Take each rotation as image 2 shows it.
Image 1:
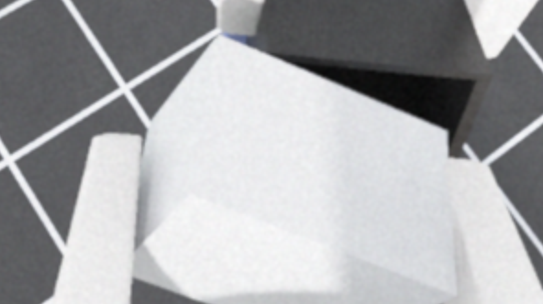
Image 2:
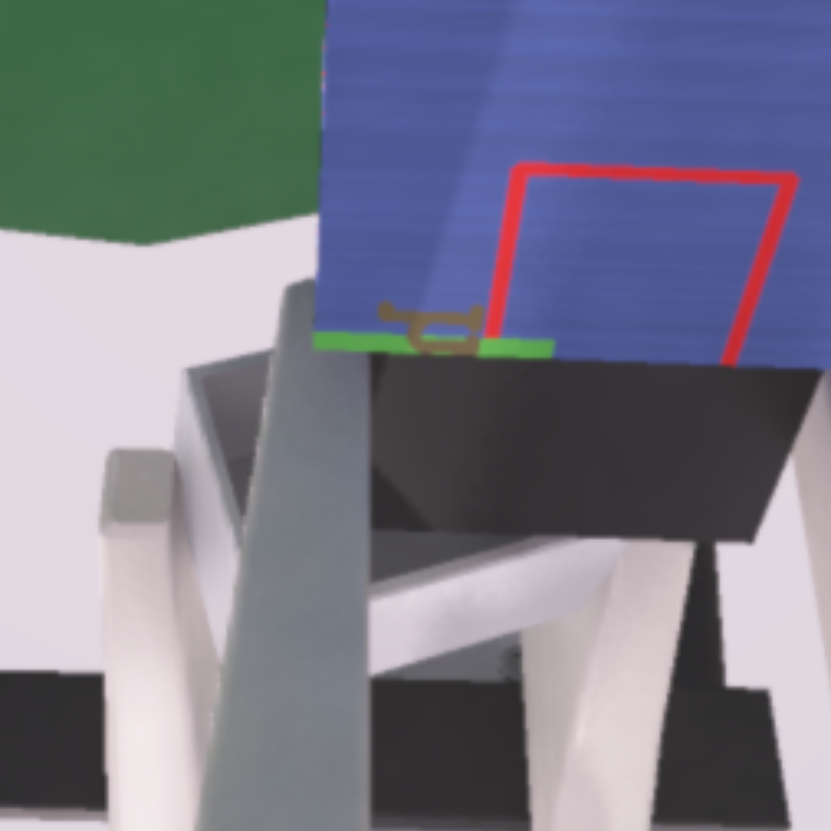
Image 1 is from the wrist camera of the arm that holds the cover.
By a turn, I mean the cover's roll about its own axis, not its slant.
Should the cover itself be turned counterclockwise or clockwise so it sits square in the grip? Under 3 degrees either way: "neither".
Clockwise
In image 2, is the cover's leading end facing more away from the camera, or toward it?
Toward
